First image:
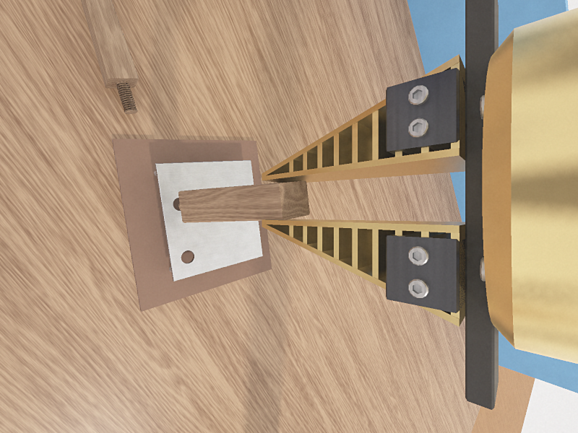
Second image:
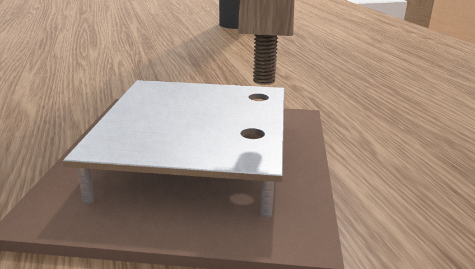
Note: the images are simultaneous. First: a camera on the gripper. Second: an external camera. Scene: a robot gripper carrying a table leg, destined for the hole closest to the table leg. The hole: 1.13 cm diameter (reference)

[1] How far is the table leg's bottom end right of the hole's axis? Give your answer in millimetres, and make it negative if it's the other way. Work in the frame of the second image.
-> +4.1

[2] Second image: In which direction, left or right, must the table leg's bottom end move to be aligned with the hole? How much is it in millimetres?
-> 4.1 mm left

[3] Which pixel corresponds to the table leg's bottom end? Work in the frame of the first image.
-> (185, 205)

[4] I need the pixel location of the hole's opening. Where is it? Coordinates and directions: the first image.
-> (180, 204)

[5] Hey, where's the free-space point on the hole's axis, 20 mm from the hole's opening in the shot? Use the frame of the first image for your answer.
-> (188, 203)

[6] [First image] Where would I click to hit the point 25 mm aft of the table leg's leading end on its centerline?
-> (197, 205)

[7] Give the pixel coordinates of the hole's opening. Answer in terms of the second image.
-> (252, 133)

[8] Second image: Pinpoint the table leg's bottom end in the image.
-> (264, 81)

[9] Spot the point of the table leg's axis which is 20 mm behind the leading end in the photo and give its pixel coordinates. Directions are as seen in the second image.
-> (266, 35)

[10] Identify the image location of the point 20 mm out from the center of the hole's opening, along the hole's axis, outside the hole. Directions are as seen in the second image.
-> (254, 92)

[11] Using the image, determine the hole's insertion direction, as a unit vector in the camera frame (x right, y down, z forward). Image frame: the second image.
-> [-0.02, 0.90, 0.44]

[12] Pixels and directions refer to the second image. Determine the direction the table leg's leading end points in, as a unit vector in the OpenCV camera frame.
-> [-0.02, 0.90, 0.44]

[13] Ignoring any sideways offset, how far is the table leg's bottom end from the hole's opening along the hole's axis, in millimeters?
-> 24.8 mm

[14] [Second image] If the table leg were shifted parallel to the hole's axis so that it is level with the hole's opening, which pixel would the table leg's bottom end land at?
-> (261, 132)

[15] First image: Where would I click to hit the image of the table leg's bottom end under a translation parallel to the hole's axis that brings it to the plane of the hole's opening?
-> (175, 206)

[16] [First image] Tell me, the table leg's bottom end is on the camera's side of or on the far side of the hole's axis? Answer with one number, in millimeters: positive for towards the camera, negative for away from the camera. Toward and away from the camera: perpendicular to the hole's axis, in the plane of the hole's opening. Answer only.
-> +3.9

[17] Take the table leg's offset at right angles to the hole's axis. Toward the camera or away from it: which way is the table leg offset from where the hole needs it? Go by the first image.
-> Toward
